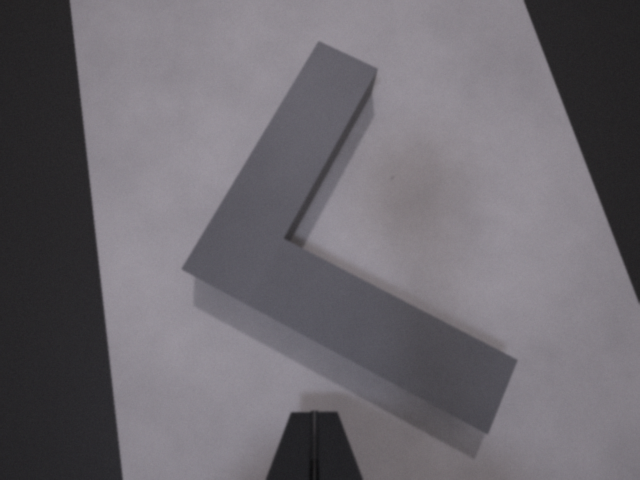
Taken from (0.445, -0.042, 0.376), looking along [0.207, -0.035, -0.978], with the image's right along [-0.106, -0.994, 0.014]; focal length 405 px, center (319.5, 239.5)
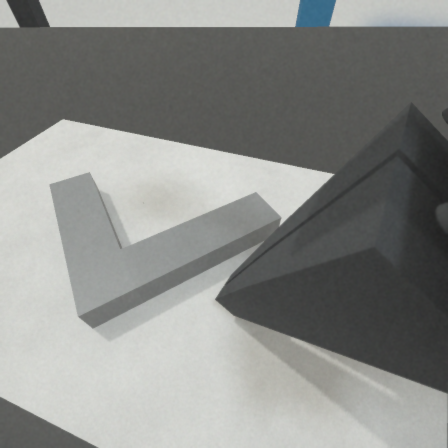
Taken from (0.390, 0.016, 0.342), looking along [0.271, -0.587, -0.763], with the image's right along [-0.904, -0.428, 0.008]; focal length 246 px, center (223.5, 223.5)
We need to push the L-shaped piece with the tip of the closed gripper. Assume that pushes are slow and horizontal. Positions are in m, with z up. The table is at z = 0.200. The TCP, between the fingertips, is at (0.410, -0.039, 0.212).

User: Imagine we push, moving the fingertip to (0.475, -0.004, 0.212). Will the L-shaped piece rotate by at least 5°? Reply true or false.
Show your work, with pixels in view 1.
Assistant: The push goes from (314, 423) to (214, 263).
In view 1, it goes mostly up.
The center of mass is at (327, 242).
The push's line passes left of the center of mass.
Pushing up, left of the center of mass, turns it clockwise.
Answer: true
